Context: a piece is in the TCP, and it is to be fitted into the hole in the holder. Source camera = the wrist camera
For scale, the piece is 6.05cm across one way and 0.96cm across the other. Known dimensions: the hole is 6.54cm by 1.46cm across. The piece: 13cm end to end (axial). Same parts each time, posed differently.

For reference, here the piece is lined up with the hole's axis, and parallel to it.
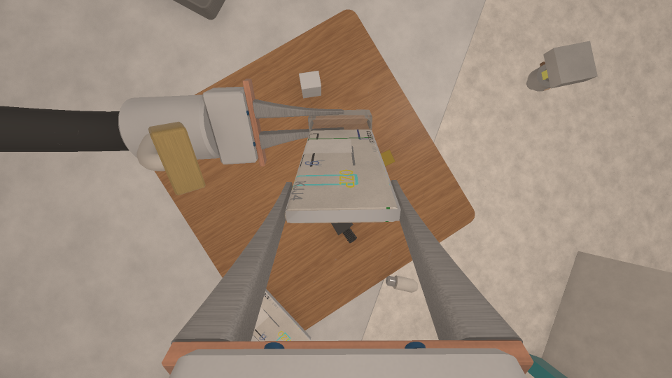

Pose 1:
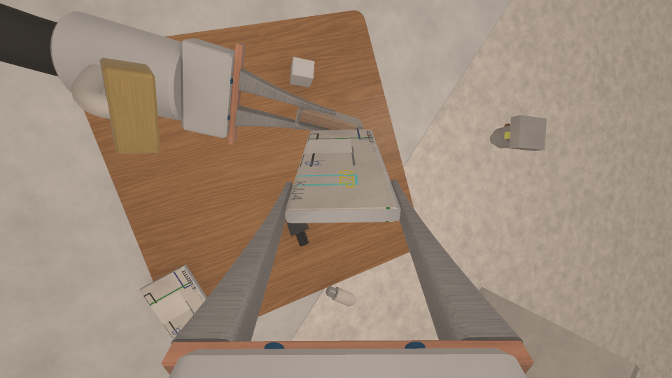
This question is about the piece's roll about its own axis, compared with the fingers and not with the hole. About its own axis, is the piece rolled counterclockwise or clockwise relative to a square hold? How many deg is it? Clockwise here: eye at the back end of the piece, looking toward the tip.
0°
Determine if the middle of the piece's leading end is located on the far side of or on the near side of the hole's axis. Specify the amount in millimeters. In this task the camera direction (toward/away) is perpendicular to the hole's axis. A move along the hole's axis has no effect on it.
Far side, 5 mm
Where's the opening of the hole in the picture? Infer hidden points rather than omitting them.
(329, 127)
